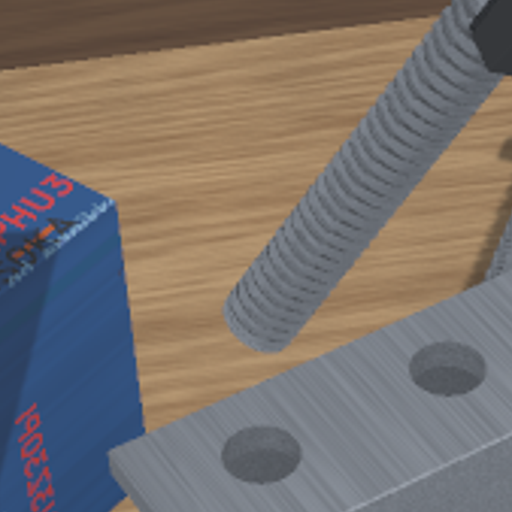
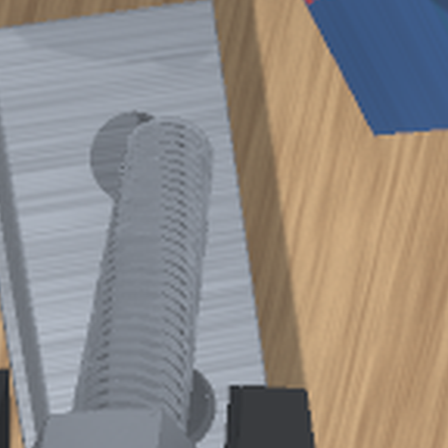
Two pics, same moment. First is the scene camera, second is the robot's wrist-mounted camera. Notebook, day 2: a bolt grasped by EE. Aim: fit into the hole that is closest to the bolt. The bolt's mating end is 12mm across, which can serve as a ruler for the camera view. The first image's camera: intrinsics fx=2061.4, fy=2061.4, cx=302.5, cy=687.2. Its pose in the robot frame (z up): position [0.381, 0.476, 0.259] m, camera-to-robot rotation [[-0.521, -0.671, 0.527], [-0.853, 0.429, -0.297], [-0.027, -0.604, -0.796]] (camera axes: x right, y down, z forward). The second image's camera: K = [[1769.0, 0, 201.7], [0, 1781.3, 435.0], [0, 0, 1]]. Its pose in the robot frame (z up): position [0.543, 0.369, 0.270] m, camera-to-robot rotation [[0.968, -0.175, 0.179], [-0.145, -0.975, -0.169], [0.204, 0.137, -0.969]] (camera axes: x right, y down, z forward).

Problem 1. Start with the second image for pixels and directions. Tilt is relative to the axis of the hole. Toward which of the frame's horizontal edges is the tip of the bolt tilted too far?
Toward the top edge
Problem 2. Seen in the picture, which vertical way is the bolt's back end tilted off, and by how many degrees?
Down, 28°
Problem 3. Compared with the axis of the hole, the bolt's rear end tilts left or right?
Left
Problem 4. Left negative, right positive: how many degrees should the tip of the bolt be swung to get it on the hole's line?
-14°
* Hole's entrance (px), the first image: [261, 454]
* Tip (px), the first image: [255, 324]
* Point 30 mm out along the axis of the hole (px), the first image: [252, 316]
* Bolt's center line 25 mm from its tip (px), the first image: [340, 215]
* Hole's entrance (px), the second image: [135, 158]
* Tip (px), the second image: [169, 156]
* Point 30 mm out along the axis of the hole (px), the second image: [174, 155]
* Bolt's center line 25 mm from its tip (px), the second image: [153, 256]
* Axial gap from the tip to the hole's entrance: 29 mm
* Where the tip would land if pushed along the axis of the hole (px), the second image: [132, 159]
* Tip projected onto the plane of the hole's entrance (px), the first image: [263, 455]
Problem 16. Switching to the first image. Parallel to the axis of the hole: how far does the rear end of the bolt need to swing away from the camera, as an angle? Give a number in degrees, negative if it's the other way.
4
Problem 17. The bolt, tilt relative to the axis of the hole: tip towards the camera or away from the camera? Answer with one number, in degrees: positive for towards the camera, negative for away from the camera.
-4
